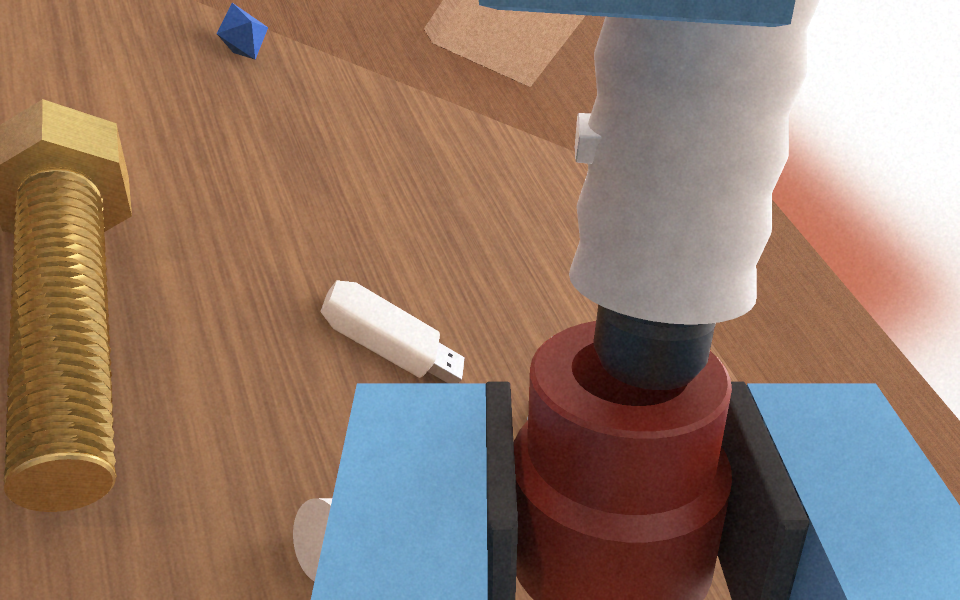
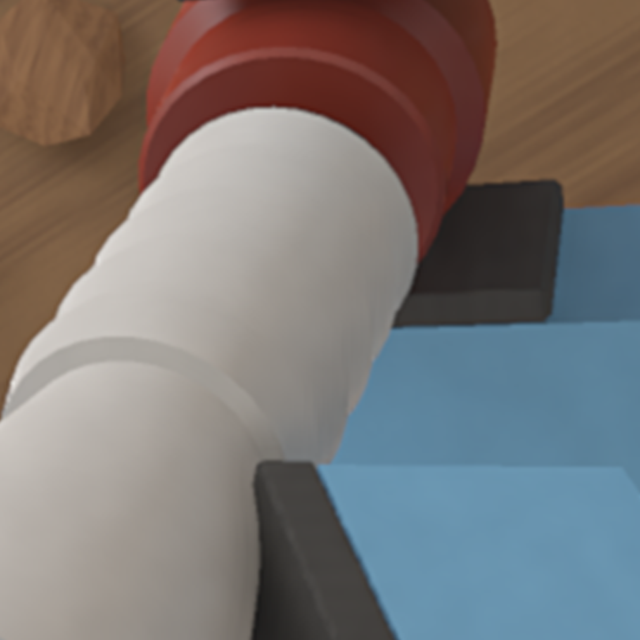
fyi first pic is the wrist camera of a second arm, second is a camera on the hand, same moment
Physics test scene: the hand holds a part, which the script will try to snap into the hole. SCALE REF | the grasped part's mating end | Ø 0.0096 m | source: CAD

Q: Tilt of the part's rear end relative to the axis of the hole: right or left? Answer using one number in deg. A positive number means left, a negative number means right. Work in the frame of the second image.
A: 5
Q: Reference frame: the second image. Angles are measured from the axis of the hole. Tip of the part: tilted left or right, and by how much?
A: Right by 5°
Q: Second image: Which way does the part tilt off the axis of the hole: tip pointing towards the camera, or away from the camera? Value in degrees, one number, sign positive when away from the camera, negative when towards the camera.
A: 1
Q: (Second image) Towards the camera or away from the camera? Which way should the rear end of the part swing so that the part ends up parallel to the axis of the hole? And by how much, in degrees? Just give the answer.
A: 1° away
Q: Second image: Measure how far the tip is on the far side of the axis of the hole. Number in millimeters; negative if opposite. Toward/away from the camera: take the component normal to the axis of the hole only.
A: -2
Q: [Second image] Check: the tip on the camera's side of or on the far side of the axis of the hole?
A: camera's side
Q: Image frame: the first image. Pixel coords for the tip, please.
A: (647, 364)
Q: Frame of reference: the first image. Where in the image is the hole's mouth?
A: (629, 370)
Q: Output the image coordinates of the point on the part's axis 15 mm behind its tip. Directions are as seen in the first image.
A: (675, 197)
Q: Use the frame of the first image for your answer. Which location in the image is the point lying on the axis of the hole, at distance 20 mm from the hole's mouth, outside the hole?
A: (653, 155)
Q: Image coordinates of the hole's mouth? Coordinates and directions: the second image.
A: (286, 188)
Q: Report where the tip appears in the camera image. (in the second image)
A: (311, 183)
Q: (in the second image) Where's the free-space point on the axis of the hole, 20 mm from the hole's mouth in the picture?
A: (229, 356)
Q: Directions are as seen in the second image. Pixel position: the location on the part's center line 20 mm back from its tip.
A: (221, 335)
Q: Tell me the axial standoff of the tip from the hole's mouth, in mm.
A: 2
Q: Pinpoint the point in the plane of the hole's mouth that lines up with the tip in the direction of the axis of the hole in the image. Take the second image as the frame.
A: (315, 169)
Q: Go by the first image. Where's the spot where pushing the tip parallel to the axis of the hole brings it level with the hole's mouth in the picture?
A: (645, 382)
